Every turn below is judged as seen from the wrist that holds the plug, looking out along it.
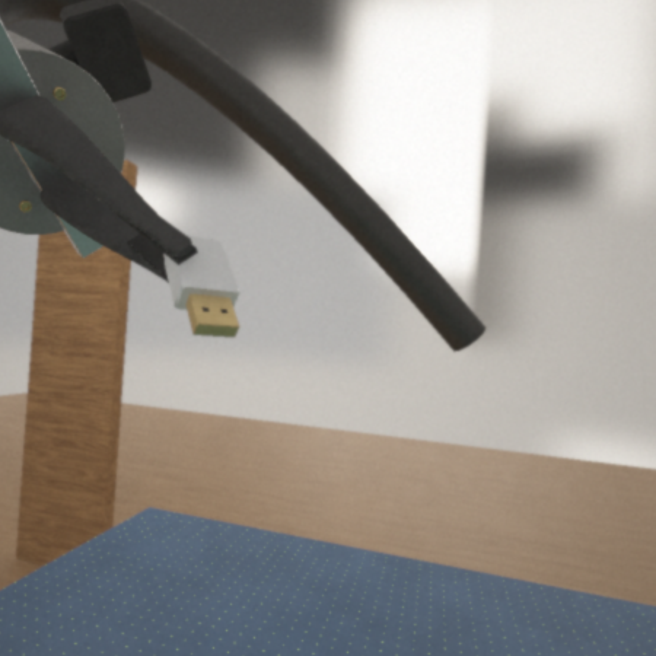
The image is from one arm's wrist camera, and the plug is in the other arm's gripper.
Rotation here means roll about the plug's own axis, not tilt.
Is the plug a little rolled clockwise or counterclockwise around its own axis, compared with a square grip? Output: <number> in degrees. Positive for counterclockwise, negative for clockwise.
32
